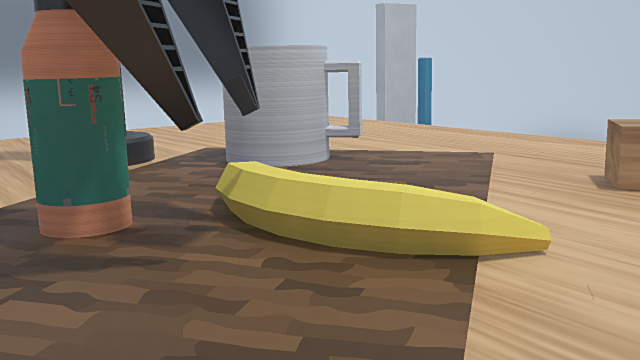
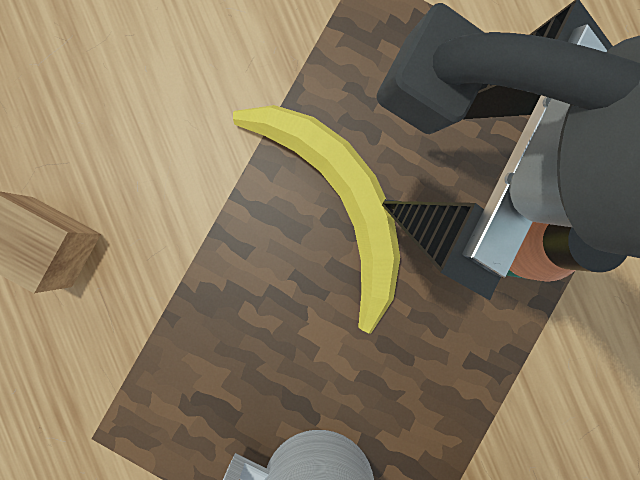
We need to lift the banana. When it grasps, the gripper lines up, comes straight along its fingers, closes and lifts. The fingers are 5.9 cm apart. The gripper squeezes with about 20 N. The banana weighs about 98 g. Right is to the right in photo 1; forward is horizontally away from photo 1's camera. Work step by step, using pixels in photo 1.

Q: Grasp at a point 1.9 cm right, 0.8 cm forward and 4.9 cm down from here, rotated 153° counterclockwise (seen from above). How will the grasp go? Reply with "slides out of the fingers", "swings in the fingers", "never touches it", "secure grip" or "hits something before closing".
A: Open fingertips: (224, 238) and (318, 211)
Their height above the table: 0.6 cm
Way in: clear.
The fingers overlap it by 2.5 cm from their tips.
Width at the pads: 3.1 cm
Once gripped, the pads press on it head-on.
Weight: about 98 g
Center of mass: (311, 201)
The pads can hold that.
Answer: secure grip
